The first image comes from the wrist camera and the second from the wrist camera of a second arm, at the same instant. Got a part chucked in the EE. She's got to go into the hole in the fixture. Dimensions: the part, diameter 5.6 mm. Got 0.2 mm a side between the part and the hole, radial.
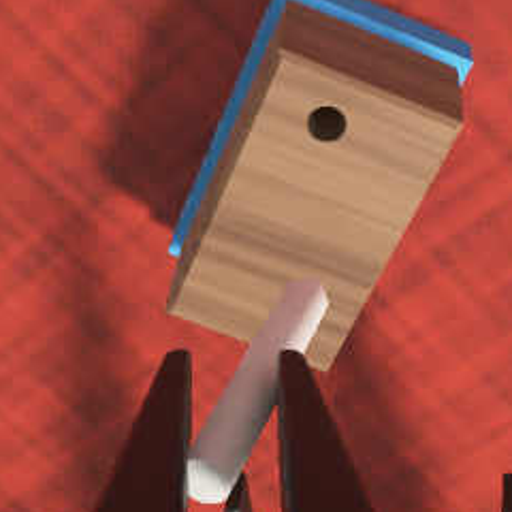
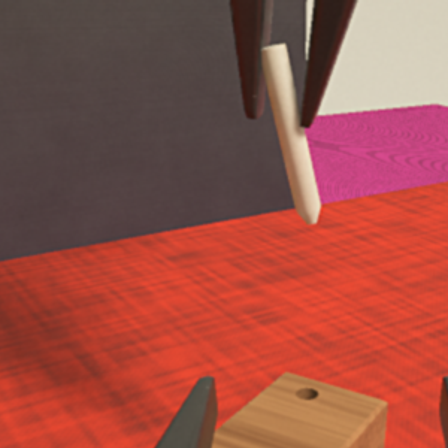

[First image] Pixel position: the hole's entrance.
(326, 124)

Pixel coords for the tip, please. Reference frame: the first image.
(312, 284)

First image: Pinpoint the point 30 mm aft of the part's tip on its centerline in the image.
(228, 435)

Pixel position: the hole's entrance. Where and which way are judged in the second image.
(307, 393)

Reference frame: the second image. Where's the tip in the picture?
(311, 222)

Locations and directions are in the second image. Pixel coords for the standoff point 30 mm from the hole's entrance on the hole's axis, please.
(309, 284)

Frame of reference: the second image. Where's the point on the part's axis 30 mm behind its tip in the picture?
(280, 84)

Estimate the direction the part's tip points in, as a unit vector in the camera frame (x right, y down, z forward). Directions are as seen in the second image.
[0.21, 0.87, 0.45]

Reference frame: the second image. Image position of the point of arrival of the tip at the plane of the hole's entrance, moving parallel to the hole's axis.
(307, 393)

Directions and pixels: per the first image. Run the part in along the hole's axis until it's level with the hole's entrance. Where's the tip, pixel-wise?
(327, 124)

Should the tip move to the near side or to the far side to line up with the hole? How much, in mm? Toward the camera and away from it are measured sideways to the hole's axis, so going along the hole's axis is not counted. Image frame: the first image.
0 mm

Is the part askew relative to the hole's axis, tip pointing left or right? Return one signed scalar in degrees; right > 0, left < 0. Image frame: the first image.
14

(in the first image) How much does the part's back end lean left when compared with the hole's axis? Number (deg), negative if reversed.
14

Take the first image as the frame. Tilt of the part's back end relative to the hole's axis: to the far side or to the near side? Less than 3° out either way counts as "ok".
ok

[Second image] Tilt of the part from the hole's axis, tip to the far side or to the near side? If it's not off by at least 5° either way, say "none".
none

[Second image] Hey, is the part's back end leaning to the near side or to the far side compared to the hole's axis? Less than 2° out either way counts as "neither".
neither
